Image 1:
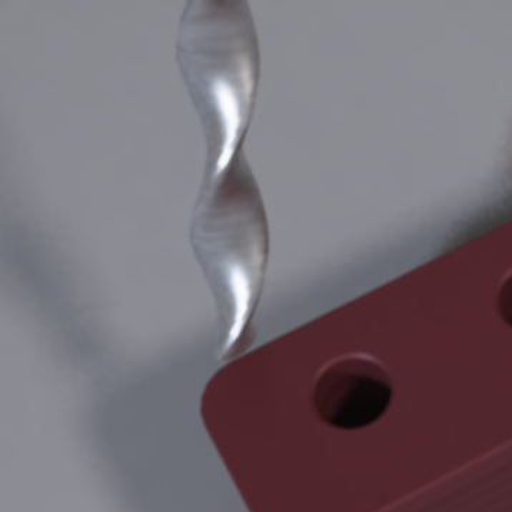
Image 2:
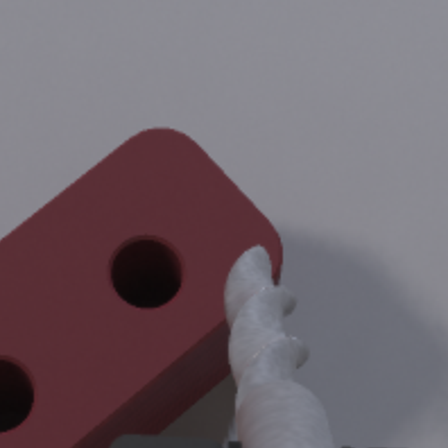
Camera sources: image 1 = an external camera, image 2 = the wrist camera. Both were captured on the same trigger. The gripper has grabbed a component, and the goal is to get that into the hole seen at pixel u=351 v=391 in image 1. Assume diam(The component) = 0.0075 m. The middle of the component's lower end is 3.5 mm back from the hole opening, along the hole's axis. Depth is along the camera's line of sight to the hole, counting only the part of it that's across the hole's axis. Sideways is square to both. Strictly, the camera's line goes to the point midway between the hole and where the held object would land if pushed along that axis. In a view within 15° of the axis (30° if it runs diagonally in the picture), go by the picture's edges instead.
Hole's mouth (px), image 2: (146,272)
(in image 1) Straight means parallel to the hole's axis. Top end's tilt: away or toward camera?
away
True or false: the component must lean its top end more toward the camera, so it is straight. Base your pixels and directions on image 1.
True
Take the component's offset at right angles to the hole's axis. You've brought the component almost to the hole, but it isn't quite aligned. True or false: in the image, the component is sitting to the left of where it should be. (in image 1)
True
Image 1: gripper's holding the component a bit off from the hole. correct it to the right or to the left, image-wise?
to the right
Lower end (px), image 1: (235,342)
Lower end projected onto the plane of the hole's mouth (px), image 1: (244,358)
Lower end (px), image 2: (256,279)
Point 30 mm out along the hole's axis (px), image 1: (285,240)
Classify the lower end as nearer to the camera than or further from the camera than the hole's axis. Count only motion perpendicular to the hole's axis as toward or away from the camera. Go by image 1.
Further
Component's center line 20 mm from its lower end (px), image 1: (224,163)
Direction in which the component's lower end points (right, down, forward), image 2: [0.10, -0.02, 1.00]
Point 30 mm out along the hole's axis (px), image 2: (143,173)
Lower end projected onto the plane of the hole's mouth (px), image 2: (255,290)
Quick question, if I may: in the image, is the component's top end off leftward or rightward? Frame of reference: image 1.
It is off 19° rightward.
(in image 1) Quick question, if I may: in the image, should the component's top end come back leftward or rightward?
It should come back 19° leftward.
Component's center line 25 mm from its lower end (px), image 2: (267,342)
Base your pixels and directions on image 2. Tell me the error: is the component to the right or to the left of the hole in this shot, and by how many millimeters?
To the right, 12.0 millimeters
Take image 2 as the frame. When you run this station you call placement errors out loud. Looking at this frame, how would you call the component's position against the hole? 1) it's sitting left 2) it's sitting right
2
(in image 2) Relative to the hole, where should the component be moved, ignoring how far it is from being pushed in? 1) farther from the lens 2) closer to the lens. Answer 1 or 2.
1
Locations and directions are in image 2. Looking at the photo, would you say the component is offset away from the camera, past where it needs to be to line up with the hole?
No
